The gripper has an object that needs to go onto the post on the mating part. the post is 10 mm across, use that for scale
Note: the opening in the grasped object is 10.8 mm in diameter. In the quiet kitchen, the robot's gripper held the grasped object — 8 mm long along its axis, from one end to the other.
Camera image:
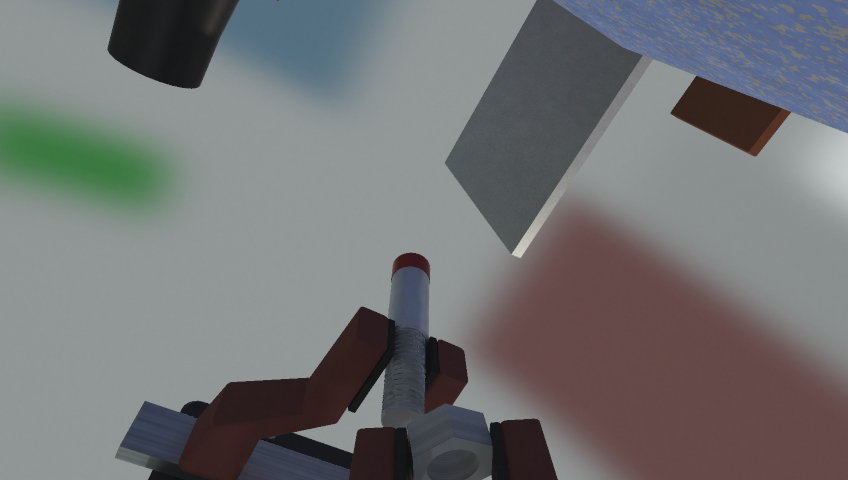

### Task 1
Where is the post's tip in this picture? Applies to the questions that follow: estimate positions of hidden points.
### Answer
x=402, y=421
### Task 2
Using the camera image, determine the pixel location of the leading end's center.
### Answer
x=445, y=431
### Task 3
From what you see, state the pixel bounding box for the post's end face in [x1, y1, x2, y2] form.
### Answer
[380, 407, 423, 435]
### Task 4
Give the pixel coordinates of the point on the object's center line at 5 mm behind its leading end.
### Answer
x=449, y=452
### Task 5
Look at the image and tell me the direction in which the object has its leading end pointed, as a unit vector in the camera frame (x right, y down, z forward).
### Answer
[-0.16, -0.54, 0.83]
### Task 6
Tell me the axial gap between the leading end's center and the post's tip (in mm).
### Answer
4.6 mm
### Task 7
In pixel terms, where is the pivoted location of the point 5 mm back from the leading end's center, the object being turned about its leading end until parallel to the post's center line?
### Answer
x=445, y=452
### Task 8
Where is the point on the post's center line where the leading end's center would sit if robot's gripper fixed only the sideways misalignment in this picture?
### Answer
x=401, y=439
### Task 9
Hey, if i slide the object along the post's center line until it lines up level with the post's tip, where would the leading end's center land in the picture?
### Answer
x=444, y=414
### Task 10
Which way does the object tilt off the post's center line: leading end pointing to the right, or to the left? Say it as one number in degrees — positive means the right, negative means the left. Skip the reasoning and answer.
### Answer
-10
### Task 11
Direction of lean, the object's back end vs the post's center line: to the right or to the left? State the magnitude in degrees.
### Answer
right, 10°
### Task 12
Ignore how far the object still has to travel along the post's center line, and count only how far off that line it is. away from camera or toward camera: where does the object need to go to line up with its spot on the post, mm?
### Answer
away from camera, 2.9 mm
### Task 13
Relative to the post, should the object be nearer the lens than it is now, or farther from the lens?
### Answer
Farther
